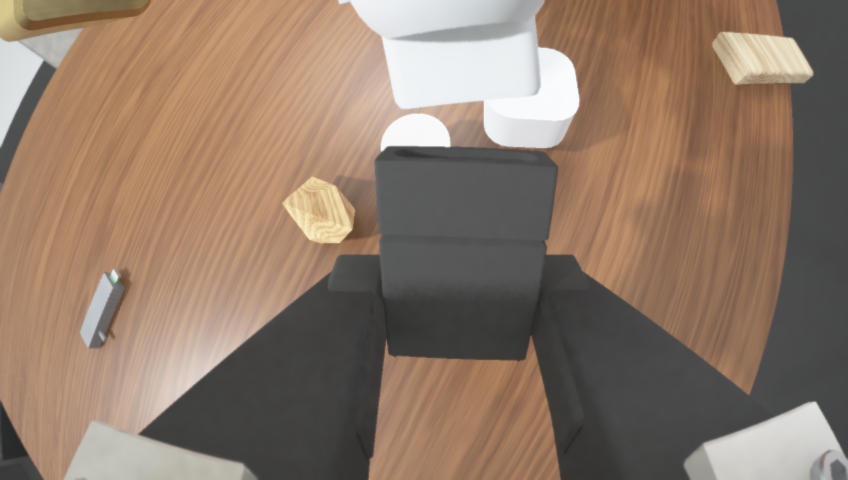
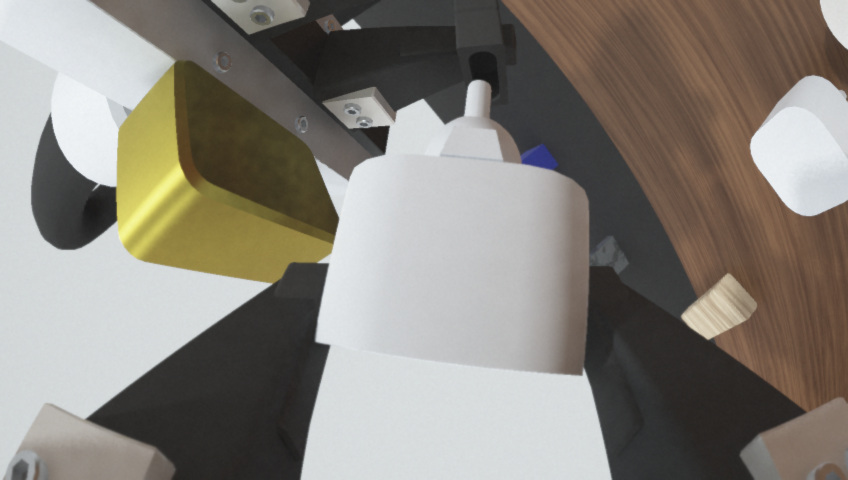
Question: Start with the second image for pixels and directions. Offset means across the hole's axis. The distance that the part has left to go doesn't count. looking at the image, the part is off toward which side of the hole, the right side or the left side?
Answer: the left side
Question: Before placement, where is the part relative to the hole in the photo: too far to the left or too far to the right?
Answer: It's too far to the left.
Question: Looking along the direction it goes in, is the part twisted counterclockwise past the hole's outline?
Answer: No.
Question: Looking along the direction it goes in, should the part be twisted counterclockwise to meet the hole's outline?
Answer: Yes.
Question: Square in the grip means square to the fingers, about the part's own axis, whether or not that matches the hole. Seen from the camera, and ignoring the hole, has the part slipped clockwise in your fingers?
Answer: No
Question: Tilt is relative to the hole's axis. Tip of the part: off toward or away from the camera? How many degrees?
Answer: Away, 9°
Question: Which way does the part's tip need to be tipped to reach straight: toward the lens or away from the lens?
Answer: Toward the lens, by 9°.
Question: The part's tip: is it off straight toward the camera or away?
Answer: Away, by 9°.
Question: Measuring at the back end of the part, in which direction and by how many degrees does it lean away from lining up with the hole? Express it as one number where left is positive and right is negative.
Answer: +7°
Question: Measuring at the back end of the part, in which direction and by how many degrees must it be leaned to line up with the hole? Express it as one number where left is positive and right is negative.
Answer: -7°
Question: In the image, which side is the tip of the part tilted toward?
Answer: Right
